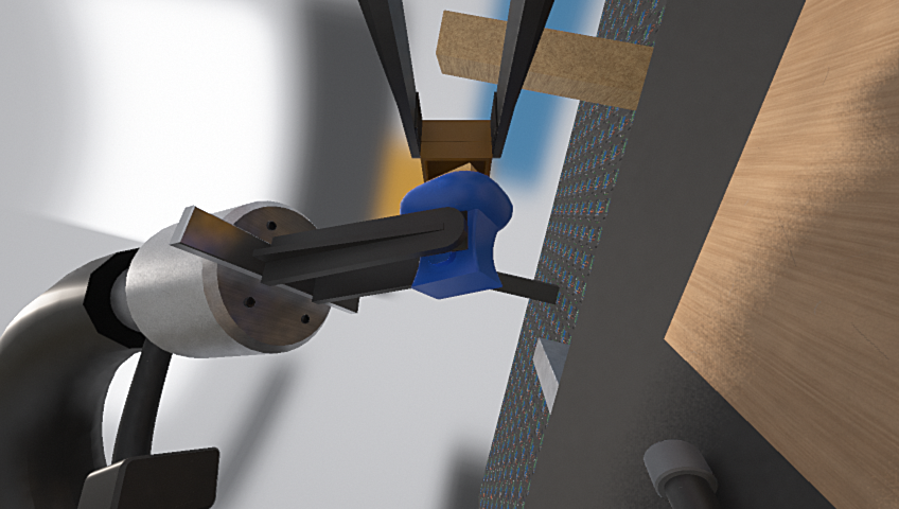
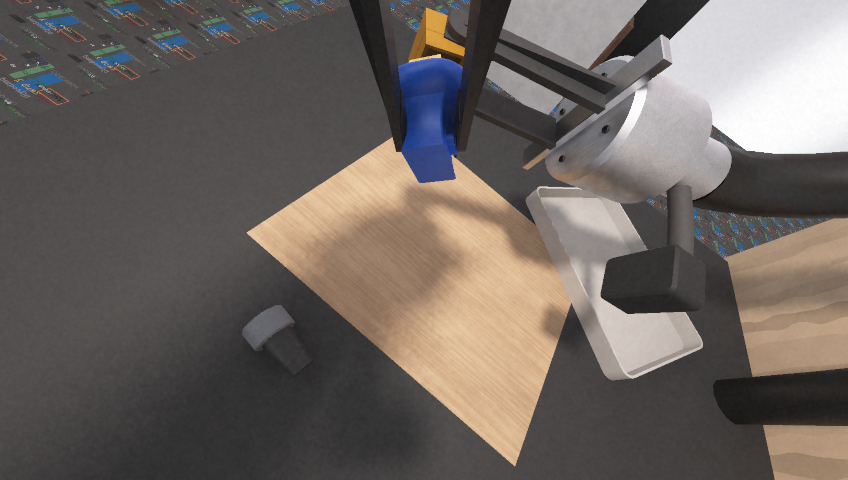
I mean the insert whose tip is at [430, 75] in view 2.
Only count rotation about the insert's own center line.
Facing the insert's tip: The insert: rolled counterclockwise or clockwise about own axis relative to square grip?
Clockwise

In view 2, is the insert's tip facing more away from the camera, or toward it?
Away

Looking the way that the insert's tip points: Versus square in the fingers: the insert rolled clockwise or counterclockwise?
Counterclockwise

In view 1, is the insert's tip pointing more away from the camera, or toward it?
Away
